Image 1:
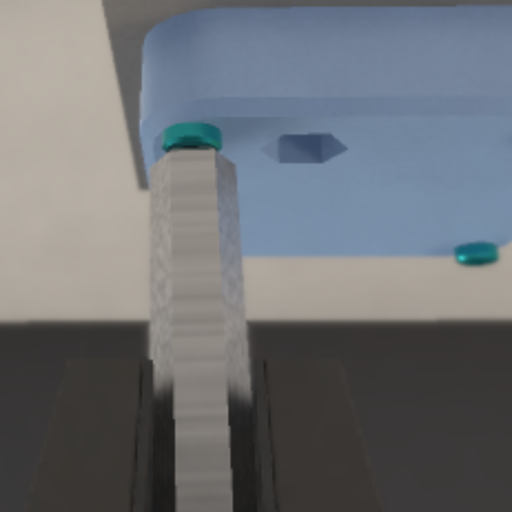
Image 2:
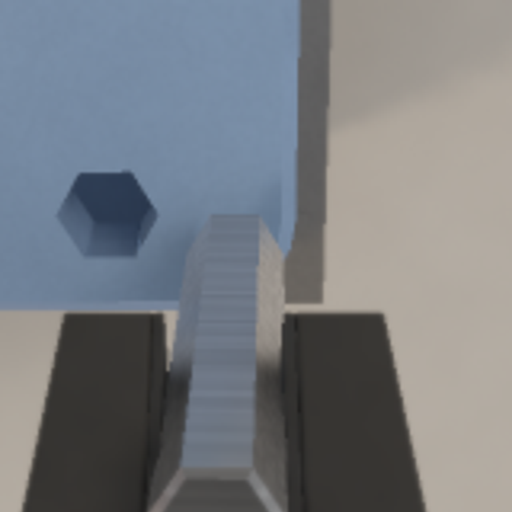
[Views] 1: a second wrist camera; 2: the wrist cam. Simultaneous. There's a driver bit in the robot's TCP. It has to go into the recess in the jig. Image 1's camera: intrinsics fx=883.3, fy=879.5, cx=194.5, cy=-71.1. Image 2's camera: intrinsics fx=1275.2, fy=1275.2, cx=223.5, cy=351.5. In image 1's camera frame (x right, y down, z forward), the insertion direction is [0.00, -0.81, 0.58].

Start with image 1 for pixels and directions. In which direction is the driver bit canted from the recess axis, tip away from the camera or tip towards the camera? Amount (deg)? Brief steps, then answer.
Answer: If it were straight, the driver bit would be seen about 69° from end-on
It's seen about 65° from end-on
Its rear end leans 69 - 65 = 4° towards the camera, so its tip points away from the camera
So: 4° away

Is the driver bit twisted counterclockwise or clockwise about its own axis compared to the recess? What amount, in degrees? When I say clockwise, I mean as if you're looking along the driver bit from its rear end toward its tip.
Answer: 0°

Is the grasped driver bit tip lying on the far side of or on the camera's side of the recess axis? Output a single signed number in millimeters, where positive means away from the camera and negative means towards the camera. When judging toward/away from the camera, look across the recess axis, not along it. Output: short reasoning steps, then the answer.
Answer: Image 1: tip at (192, 161), recess at (304, 149)
Image 2: tip at (235, 251), recess at (107, 215)
Let g be the gap along the axis, d the offset away from image 1's camera, and s the offset to the right in image 1
s ≈ -11.3 mm
In image 1 it looks 0.7 mm out along the axis: 0.93 g + 0.36 d + 0.02 s = 0.7
In image 2 it looks 0.0 mm out along the axis: 0.32 g - 0.89 d + 0.32 s = 0.0
Solving: g = 2.3 mm, d = -3.3 mm
So: -3.3

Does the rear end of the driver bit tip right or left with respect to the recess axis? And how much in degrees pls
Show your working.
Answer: Tip at (192, 161)
20 mm back along its center line: (200, 381)
If it were straight, that would be at (192, 384)
The difference has a component of 9.0 px right
At about 11.62 px/mm, that's 9.0 / 11.62 = 0.8 mm
Its rear end leans asin(0.8 / 20) = 2° that way, so its tip points left
So: 2° right

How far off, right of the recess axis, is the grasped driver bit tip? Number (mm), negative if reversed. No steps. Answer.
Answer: -11.3
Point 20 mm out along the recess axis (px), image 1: (319, 360)
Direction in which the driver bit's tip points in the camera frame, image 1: [-0.03, -0.77, 0.63]
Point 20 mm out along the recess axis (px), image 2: (85, 297)
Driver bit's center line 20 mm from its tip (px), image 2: (228, 356)
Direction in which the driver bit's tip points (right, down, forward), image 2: [0.04, -0.47, 0.88]
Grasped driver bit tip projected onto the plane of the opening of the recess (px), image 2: (235, 243)
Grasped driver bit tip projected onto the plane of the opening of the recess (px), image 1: (192, 139)
